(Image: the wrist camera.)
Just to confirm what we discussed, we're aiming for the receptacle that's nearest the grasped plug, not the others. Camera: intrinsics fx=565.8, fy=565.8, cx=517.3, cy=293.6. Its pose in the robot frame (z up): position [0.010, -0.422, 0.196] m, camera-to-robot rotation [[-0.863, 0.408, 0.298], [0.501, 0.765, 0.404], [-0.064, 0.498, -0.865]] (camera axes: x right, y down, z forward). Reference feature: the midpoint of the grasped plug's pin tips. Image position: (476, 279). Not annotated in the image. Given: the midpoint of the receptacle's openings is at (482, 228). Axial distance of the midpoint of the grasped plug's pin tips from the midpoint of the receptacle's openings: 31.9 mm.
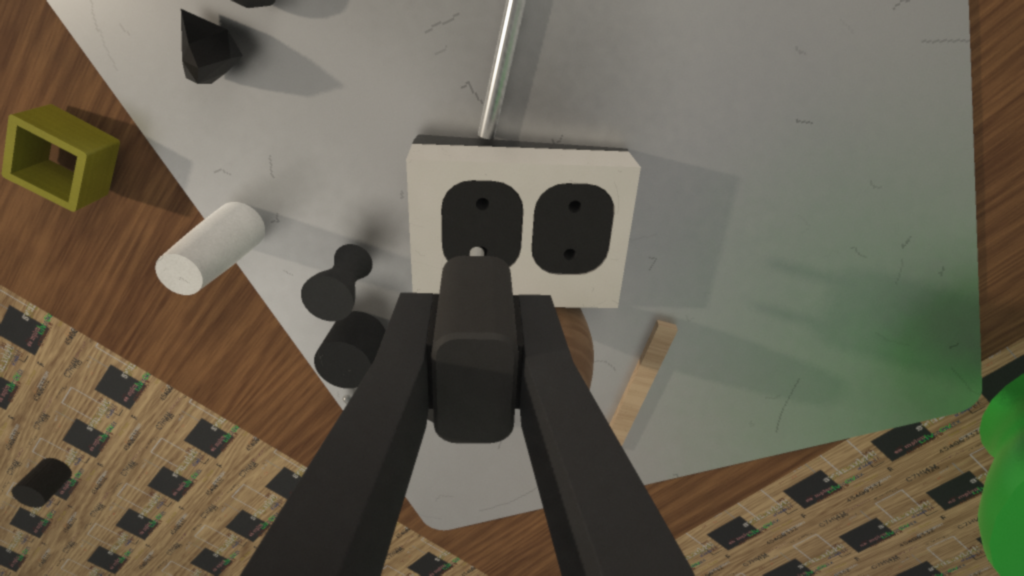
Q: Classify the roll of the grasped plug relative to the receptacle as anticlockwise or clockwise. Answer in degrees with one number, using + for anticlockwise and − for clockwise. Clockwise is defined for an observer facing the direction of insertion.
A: 0

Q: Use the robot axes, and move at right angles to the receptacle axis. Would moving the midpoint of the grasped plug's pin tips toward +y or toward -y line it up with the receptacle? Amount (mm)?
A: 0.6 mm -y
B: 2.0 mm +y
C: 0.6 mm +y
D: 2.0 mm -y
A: D

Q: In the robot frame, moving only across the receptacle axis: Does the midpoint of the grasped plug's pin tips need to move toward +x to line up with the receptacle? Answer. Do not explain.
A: No

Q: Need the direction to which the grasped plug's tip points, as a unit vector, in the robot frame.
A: [0.10, -0.07, -0.99]

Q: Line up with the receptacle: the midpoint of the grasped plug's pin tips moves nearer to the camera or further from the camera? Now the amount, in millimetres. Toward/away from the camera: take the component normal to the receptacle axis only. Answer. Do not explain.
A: 3.5 mm nearer

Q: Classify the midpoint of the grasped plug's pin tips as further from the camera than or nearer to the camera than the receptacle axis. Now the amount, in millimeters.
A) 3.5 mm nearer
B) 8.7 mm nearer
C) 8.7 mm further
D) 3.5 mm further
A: D

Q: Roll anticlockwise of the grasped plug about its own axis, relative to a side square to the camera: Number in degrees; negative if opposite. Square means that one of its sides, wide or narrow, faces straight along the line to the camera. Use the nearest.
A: 0

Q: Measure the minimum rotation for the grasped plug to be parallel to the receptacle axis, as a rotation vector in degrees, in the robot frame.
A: [0, 0, 0]

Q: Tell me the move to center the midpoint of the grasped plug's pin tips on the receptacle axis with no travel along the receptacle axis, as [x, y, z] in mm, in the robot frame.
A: [-3.3, -2.0, -0.2]
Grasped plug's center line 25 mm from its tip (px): (475, 323)
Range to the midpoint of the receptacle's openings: 20.7 cm
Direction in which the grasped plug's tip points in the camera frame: [-0.06, -0.50, 0.86]
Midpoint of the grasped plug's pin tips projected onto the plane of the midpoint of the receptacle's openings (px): (477, 237)
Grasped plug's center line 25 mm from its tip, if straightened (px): (475, 323)
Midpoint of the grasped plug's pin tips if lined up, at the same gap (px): (482, 270)
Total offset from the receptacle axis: 3.9 mm
